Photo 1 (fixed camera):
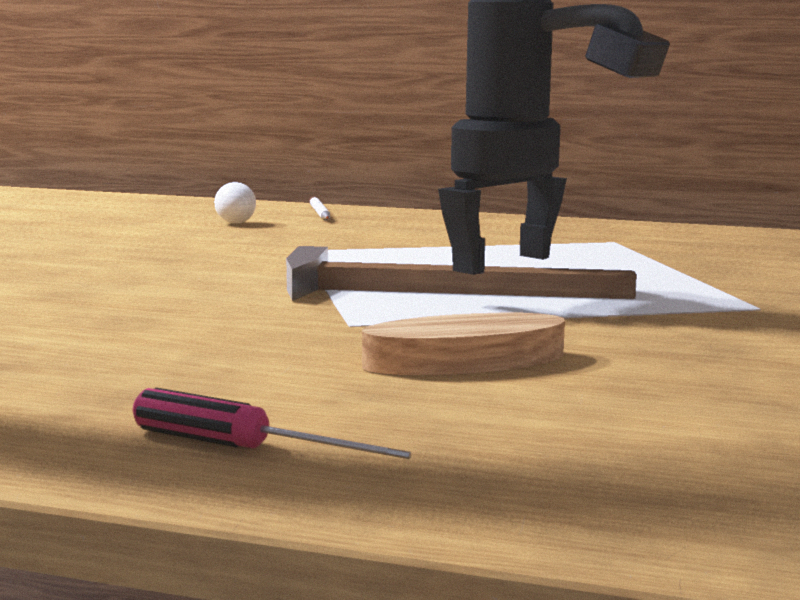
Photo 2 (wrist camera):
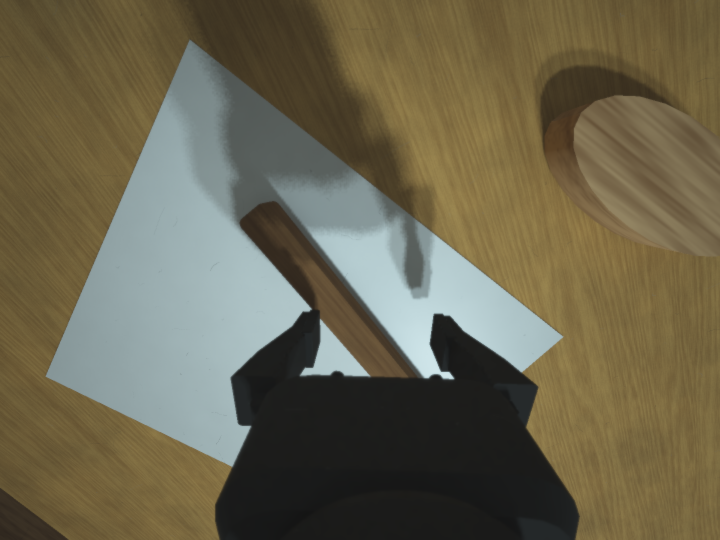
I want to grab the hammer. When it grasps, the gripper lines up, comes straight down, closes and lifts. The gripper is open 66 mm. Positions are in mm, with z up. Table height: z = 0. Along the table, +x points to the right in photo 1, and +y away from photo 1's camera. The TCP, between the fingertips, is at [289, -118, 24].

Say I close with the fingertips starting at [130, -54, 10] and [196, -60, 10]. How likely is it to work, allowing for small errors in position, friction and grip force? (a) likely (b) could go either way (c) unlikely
a
